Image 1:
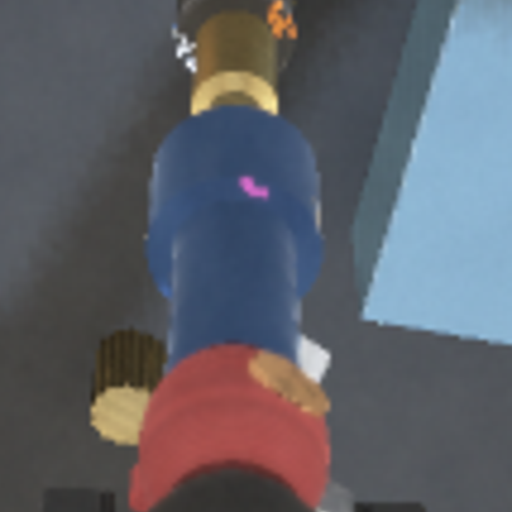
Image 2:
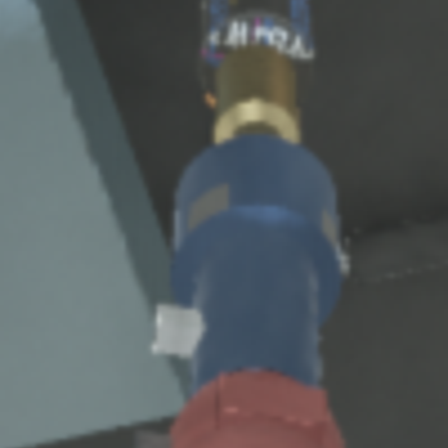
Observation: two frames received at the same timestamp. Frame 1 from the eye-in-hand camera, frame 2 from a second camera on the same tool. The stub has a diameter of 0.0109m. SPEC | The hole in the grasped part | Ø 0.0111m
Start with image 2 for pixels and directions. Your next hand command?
It's lined up and straight, so push it straight on.
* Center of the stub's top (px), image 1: [234, 116]
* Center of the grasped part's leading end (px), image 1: [234, 175]
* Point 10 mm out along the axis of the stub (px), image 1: [234, 155]
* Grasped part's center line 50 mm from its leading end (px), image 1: [233, 441]
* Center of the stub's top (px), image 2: [256, 145]
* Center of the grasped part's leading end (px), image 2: [256, 203]
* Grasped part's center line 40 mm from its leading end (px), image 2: [255, 402]
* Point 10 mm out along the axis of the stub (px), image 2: [256, 183]
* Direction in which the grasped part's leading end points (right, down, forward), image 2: [0.11, -0.54, 0.84]
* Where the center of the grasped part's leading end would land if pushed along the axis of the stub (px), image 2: [256, 145]
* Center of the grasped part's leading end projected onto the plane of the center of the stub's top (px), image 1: [234, 116]
